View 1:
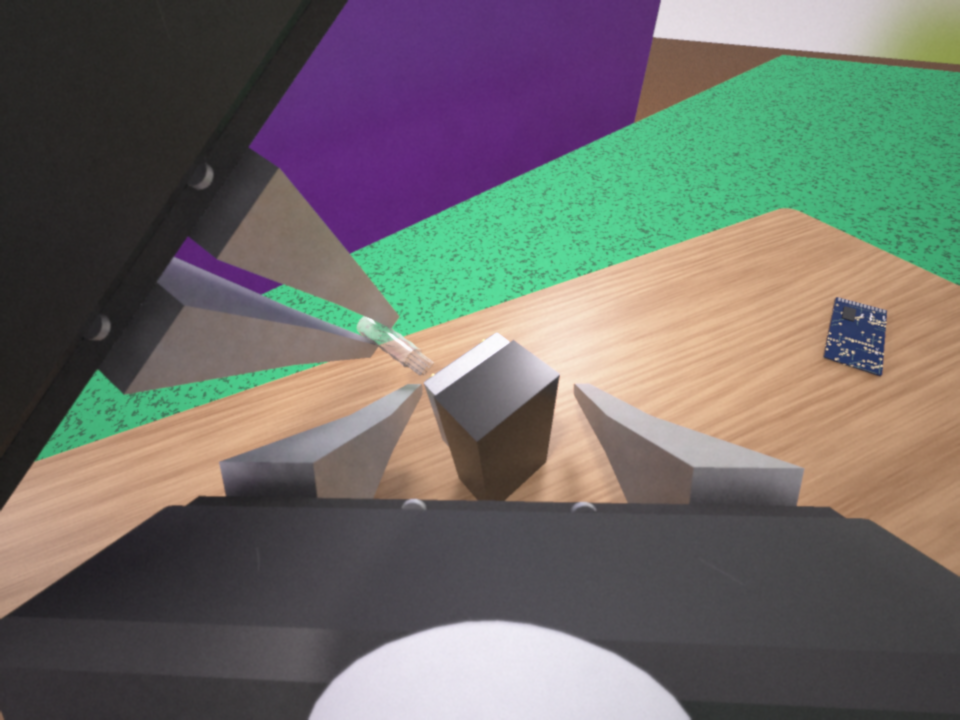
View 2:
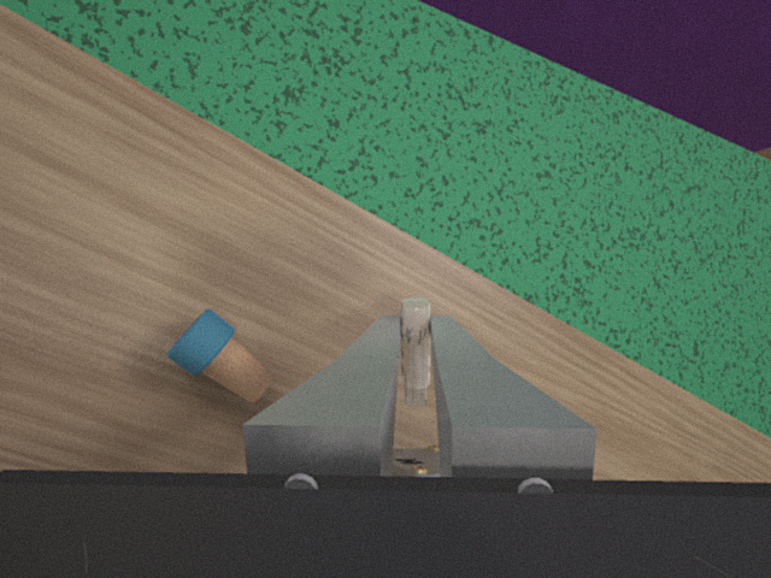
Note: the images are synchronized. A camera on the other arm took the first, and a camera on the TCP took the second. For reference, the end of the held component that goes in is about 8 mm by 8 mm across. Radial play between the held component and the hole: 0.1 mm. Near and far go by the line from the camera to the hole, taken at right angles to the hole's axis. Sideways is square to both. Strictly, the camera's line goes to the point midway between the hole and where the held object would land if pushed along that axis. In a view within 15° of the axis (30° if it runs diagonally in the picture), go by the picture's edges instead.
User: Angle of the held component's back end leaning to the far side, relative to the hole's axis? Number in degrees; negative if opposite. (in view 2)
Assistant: -21

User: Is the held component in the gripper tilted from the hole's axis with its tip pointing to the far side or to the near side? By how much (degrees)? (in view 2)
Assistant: 21° to the far side

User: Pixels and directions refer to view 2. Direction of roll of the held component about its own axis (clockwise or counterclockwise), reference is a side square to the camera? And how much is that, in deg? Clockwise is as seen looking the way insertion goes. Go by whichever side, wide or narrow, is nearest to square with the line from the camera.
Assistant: Can't tell exactly from this view: somewhere between 18° clockwise and 10° counterclockwise. I'd look again from closer, or from another side.

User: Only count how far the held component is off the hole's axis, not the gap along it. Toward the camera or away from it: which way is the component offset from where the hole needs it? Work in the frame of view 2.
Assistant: Away

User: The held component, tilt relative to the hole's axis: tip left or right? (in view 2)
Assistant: right

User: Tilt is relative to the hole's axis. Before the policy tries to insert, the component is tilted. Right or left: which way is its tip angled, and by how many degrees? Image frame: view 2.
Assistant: Right, 3 degrees

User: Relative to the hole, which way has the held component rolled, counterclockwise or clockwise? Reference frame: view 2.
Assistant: clockwise

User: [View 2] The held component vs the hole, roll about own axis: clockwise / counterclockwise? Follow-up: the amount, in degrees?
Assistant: 32° clockwise

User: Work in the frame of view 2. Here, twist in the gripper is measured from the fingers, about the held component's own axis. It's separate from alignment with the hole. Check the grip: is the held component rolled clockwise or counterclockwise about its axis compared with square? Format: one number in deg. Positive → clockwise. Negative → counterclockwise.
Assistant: +3

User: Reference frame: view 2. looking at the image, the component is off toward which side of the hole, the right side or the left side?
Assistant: the right side

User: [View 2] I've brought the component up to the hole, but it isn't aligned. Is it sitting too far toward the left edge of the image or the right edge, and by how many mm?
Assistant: The right edge, 1.3 mm
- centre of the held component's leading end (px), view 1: [427, 369]
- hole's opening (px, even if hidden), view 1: [449, 396]
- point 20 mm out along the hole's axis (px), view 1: [423, 371]
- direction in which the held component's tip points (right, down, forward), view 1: [0.80, 0.57, -0.19]
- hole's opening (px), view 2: [408, 461]
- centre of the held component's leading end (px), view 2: [415, 402]
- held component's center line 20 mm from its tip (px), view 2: [415, 354]
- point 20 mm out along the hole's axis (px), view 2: [412, 407]
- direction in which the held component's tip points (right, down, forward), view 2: [0.02, 0.97, 0.23]
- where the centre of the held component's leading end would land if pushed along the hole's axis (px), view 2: [412, 459]
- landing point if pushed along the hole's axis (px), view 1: [454, 396]
